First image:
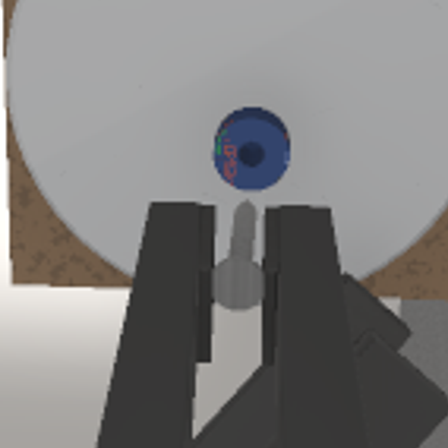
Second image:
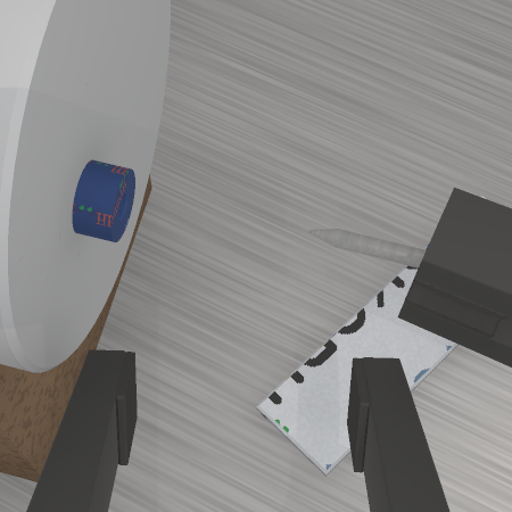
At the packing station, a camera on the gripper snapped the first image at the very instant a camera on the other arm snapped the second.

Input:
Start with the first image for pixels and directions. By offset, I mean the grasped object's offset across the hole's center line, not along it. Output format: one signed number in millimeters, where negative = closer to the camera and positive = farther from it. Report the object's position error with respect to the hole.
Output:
-3.1
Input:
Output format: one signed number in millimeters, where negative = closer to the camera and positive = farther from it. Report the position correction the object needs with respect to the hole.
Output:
3.1
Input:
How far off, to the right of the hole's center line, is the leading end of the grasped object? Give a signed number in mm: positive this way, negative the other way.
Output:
-0.3
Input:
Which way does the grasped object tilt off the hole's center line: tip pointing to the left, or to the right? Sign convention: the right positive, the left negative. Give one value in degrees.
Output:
1
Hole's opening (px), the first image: (251, 155)
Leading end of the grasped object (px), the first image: (246, 201)
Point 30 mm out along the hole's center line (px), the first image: (247, 225)
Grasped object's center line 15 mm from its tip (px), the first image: (242, 246)
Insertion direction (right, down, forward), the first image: [0.05, -0.32, 0.95]
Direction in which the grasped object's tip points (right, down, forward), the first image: [0.07, -0.34, 0.94]
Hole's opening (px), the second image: (123, 206)
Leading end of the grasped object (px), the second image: (309, 231)
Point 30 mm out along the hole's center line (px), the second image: (311, 250)
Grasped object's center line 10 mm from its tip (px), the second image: (373, 247)
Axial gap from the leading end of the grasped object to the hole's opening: 28.9 mm
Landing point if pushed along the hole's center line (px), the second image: (129, 188)
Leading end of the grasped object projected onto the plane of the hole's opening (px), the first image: (250, 136)
